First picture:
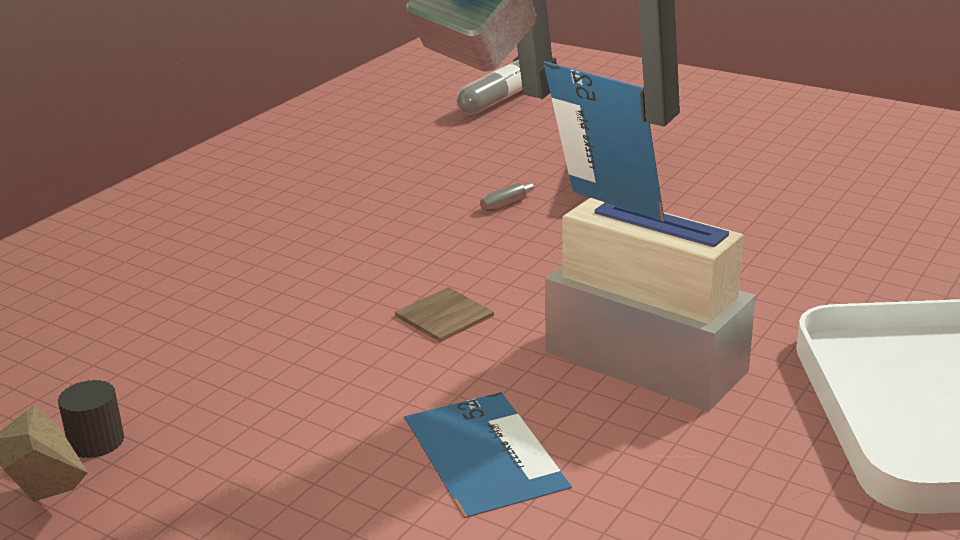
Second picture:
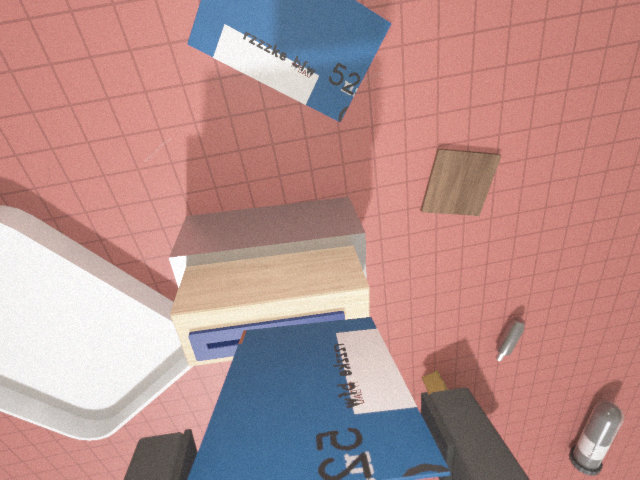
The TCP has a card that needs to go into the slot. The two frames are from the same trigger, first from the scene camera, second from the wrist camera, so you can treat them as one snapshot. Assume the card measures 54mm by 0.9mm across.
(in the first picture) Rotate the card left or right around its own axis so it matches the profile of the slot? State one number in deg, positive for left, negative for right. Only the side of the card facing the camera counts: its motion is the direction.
-1

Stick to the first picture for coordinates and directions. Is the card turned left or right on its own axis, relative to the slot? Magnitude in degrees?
Left, 1°

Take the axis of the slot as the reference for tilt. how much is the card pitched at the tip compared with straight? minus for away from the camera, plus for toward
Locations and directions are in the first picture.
-20°

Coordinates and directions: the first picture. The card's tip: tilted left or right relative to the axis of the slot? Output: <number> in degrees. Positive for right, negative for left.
+8

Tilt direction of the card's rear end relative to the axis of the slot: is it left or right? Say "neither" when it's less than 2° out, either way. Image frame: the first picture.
Left

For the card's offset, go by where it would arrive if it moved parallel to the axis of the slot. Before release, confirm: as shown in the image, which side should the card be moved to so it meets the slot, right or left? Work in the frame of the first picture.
Right
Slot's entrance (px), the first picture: (660, 220)
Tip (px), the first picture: (617, 206)
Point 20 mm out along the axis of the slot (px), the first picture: (662, 184)
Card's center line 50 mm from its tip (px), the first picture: (603, 132)
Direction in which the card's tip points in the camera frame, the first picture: [0.21, 0.66, 0.72]
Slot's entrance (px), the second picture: (269, 337)
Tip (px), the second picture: (307, 324)
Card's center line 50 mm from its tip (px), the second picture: (311, 389)
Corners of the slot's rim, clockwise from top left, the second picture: (206, 344), (330, 326), (330, 331), (208, 348)
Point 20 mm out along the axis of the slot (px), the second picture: (270, 373)
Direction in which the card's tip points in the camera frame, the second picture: [-0.05, -0.16, 0.99]
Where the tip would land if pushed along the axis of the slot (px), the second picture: (306, 310)
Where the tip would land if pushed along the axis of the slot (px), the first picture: (617, 221)

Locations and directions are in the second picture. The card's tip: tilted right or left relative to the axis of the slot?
Right
